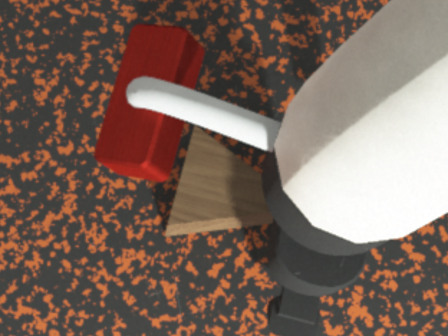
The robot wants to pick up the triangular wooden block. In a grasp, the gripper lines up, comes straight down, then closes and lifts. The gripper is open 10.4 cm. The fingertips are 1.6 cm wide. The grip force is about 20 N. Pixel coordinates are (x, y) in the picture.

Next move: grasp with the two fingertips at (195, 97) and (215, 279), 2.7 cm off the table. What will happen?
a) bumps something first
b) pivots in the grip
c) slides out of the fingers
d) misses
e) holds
e
